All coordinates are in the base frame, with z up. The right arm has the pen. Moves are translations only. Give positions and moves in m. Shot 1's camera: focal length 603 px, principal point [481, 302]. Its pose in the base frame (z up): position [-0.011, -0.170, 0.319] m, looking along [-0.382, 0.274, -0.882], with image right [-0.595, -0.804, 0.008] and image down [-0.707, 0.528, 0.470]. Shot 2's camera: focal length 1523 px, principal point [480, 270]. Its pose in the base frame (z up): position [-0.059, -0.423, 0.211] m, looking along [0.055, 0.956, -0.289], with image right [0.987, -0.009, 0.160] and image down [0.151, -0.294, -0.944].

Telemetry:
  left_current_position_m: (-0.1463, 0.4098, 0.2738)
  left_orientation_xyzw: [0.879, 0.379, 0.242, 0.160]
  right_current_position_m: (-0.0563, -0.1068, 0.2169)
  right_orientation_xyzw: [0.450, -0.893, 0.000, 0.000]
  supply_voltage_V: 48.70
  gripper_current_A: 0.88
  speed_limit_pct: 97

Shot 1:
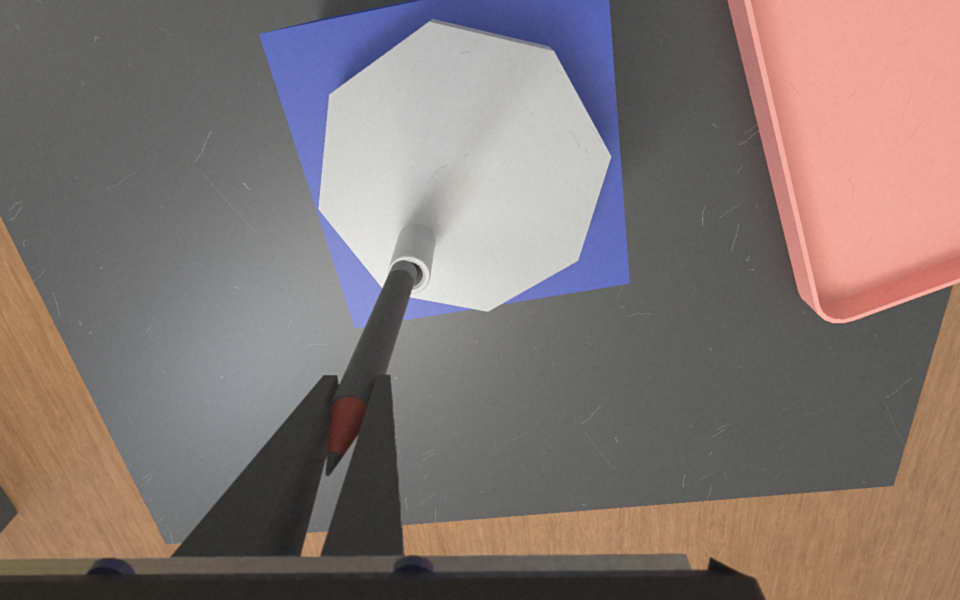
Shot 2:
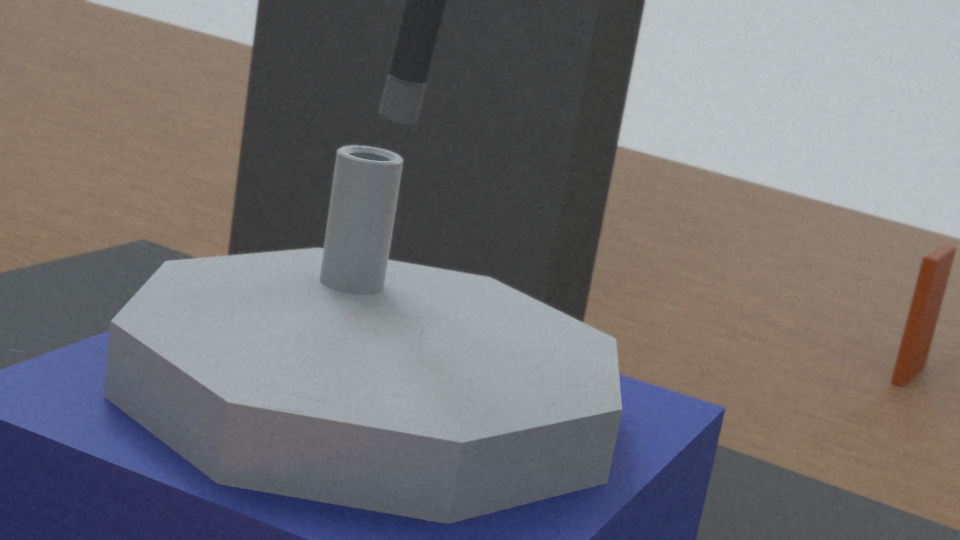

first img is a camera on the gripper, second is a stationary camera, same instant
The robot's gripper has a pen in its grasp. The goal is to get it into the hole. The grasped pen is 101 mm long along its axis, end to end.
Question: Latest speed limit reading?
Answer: 97%
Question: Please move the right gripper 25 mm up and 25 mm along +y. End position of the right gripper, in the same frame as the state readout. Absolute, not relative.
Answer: (-0.0563, -0.0818, 0.2419)
